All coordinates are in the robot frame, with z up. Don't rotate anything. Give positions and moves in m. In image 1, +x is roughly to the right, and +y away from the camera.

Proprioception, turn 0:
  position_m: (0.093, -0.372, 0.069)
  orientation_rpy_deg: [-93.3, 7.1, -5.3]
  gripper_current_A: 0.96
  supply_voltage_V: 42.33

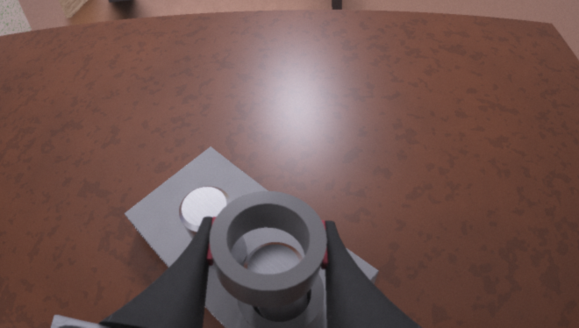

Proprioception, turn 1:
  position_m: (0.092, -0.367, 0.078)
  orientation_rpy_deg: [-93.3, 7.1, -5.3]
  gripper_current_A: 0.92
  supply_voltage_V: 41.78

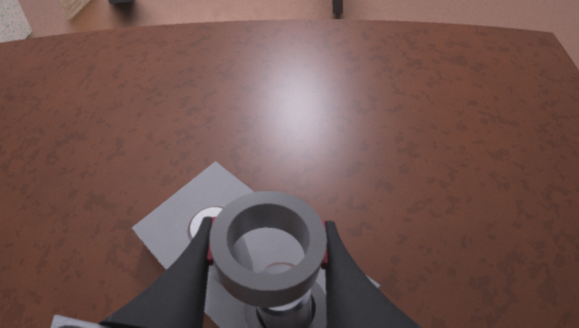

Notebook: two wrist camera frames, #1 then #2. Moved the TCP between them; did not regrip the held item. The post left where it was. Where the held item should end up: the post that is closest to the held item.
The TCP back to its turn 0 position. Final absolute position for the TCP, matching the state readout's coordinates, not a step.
(0.093, -0.372, 0.069)
